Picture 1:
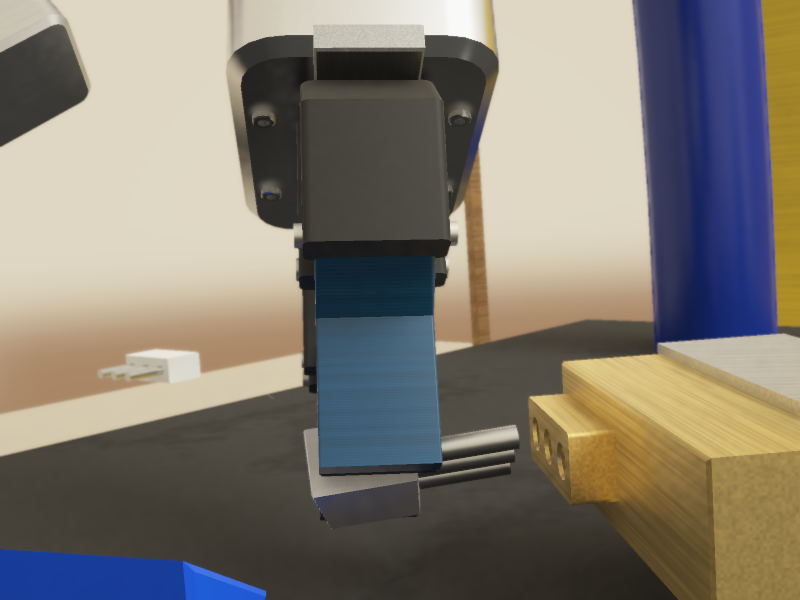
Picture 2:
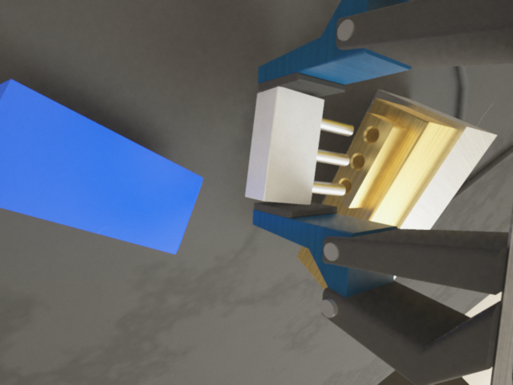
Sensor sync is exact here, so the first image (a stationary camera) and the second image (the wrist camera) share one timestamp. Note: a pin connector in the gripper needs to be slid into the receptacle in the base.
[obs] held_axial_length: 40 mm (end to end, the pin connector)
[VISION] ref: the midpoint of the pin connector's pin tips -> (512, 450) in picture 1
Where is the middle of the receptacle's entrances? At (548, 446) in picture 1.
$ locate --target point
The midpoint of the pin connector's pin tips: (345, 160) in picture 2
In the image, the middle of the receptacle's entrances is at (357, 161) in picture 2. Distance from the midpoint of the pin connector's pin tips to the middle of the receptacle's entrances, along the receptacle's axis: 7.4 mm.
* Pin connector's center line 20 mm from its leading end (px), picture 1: (416, 466)
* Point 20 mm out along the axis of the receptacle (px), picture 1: (451, 454)
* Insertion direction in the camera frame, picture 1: [1.00, -0.07, 0.06]
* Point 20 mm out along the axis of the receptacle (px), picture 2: (323, 158)
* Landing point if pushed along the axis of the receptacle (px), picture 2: (357, 161)
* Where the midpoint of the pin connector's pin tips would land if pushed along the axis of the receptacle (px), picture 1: (548, 447)
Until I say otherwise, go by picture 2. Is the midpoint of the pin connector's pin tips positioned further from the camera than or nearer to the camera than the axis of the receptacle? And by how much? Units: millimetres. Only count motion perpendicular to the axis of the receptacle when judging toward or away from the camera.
Further, 0.2 mm
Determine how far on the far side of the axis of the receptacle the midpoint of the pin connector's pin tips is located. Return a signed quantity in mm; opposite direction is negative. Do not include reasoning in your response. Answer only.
0.2
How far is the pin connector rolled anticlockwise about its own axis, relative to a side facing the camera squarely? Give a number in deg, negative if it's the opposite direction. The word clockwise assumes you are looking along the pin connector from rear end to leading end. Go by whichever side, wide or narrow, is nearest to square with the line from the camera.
7
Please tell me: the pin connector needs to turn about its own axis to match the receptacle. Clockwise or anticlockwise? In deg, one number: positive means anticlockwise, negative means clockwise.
-27
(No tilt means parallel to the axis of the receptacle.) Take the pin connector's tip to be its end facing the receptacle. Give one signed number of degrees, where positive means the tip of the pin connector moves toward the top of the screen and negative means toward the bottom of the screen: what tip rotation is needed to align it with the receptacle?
3
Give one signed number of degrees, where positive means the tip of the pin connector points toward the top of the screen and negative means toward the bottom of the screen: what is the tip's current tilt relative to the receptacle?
-3
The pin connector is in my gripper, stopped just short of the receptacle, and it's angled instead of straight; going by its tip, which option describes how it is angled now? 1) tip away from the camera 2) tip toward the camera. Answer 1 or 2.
2
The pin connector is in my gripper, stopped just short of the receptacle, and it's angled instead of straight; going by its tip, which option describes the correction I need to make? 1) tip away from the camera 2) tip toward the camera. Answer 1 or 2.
1
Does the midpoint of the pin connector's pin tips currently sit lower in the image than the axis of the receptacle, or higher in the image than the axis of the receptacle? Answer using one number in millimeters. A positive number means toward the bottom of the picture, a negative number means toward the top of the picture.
-0.1
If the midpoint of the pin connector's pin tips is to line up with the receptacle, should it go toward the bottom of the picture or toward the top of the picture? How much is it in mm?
Down, 0.1 mm
